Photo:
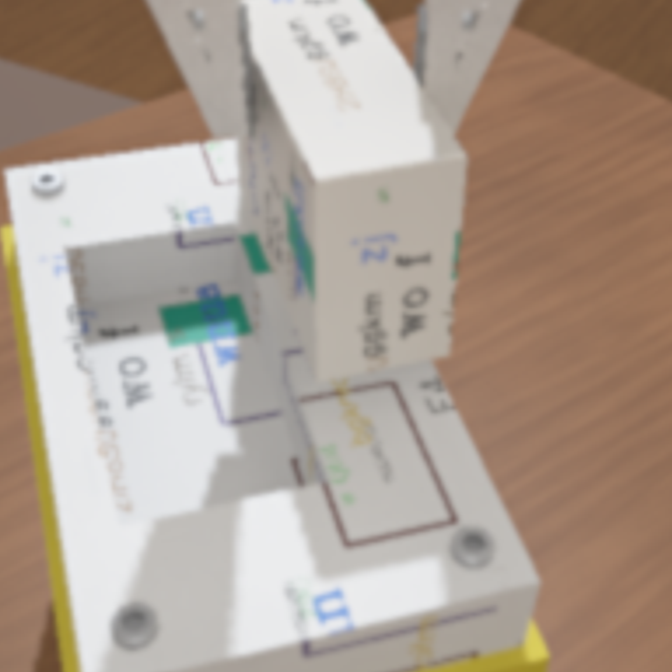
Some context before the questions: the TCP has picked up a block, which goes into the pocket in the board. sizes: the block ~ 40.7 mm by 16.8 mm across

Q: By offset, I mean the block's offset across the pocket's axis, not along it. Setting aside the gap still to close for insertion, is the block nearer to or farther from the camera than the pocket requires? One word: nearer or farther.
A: farther
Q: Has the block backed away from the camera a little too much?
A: Yes
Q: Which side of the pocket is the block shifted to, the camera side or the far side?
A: The far side, 15.0 mm.
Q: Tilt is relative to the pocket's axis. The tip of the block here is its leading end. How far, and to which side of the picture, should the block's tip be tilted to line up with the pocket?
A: 2° to the left
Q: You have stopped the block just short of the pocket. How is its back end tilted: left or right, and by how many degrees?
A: Left, 2°
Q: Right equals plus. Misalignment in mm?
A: 19.2 mm
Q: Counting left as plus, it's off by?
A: -19.2 mm
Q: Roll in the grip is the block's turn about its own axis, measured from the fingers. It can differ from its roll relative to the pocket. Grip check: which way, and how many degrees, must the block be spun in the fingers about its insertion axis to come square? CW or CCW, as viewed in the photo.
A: CW 17°
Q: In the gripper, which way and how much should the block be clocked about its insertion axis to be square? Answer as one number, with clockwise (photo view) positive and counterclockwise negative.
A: 17°
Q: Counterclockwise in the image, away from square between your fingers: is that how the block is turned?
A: Yes
